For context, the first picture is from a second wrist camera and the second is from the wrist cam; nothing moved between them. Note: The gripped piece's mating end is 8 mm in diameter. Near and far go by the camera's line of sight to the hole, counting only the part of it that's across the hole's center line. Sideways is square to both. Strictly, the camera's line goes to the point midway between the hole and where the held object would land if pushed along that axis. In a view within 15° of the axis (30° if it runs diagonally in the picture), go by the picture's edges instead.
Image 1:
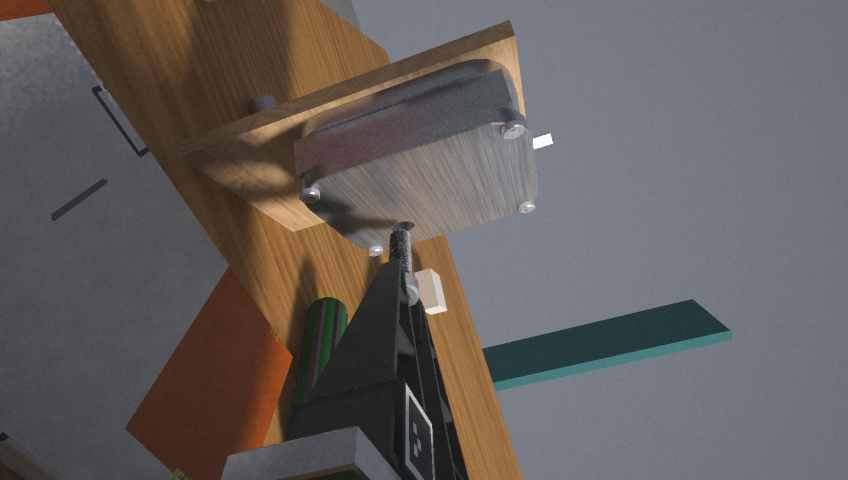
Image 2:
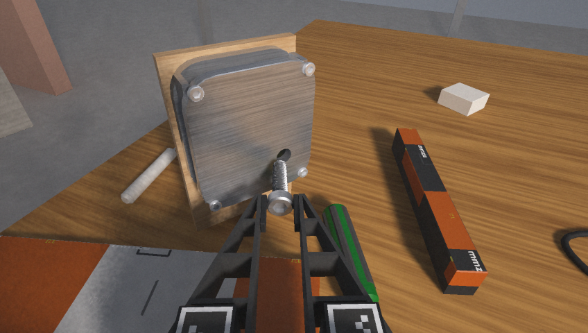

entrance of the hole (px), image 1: (402, 227)
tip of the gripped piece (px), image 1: (400, 237)
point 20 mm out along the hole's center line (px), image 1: (411, 274)
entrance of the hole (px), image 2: (283, 156)
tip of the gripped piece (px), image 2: (280, 165)
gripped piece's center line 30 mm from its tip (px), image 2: (280, 205)
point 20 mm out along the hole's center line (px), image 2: (303, 175)
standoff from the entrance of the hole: 6.7 mm
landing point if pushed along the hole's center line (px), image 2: (273, 159)
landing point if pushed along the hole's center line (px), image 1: (397, 221)
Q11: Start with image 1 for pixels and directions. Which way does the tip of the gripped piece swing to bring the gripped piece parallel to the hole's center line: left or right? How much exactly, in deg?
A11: left, 6.4°
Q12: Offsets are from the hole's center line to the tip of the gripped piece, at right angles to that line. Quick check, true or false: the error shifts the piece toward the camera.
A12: True
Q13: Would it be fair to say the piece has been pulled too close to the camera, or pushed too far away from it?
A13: pulled
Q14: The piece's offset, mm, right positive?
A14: -1.4 mm
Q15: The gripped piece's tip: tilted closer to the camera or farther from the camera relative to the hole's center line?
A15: farther
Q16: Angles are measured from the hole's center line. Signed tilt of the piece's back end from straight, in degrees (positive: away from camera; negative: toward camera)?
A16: -29.4°
